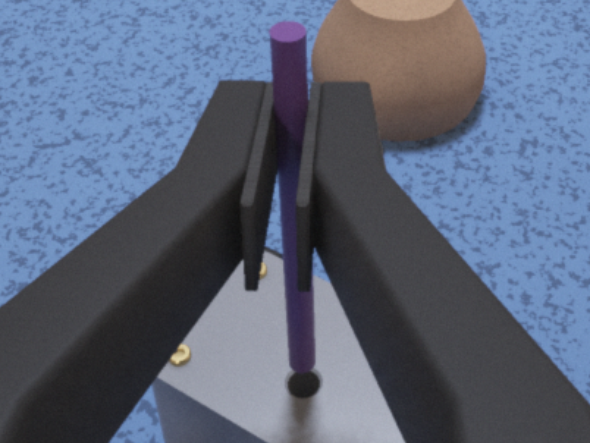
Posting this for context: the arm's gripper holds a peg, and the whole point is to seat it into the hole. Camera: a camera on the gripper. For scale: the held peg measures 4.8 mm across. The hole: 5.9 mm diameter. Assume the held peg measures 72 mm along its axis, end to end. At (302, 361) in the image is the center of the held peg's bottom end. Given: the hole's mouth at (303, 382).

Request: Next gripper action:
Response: It's lined up and straight, so guide it straight in.

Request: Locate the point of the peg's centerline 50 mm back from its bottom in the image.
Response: (293, 154)

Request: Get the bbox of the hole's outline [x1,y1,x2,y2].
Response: [287, 368, 319, 396]

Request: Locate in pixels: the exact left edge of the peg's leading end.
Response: (288, 362)

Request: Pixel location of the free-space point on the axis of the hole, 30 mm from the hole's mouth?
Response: (298, 273)

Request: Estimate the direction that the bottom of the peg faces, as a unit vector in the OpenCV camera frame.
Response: [-0.03, 0.79, 0.61]

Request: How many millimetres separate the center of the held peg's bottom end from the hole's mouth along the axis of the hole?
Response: 6.0 mm

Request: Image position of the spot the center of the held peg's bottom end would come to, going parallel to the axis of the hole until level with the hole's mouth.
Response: (303, 381)
